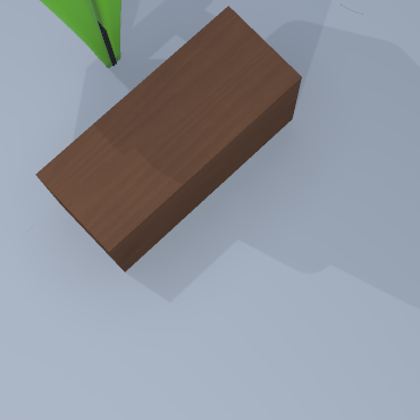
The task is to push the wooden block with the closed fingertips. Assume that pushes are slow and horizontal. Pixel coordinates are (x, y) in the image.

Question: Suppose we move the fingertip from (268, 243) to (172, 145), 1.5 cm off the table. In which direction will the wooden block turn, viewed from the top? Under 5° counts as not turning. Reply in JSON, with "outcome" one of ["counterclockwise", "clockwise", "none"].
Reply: {"outcome": "none"}
